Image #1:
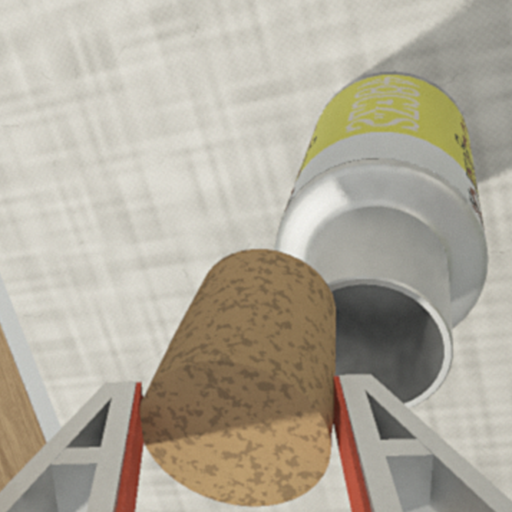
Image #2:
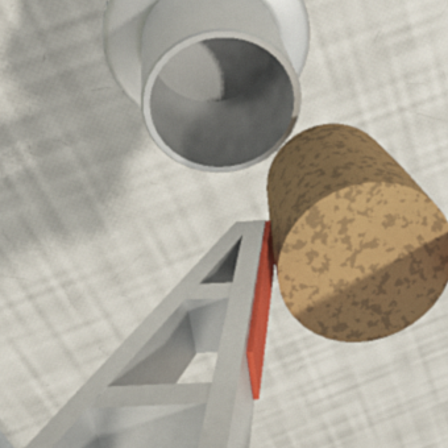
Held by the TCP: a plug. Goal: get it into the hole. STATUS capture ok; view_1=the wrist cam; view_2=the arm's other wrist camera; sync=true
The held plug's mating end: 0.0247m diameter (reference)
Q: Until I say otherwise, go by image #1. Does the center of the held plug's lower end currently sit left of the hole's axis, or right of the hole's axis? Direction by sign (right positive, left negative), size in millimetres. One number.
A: -18.2
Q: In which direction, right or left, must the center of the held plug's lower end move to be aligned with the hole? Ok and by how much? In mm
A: 18.2 mm right
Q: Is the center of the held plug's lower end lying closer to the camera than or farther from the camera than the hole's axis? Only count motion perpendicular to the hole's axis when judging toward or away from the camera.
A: Closer
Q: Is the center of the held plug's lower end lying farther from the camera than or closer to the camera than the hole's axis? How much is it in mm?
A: 10.1 mm closer
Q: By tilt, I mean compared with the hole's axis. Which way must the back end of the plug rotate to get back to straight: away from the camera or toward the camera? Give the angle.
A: Toward the camera, 6°
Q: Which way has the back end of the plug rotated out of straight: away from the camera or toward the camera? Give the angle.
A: Away from the camera, 6°
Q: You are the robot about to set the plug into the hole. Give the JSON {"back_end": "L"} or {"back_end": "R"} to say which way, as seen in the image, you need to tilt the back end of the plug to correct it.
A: {"back_end": "L"}
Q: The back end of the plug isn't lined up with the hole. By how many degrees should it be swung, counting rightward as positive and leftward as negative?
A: -2°
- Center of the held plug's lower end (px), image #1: (266, 306)
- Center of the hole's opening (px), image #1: (369, 348)
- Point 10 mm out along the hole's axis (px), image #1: (365, 381)
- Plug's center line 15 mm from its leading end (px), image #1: (250, 367)
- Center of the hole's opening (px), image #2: (223, 104)
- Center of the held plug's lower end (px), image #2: (328, 182)
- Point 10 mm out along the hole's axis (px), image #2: (229, 130)
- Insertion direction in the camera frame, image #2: [-0.24, -0.45, 0.86]
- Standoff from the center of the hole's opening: 10.5 mm
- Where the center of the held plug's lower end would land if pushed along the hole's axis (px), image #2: (317, 154)
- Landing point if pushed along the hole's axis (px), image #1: (276, 276)
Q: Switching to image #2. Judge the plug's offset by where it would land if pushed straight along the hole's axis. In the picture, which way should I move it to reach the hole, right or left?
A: left
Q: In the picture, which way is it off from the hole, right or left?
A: right
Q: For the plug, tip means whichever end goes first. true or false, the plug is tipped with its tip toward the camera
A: false
